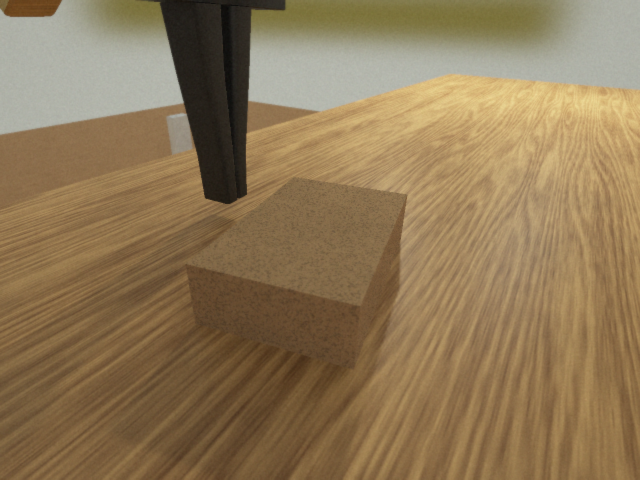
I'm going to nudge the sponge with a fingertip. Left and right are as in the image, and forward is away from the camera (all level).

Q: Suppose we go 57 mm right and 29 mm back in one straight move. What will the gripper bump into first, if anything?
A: The sponge
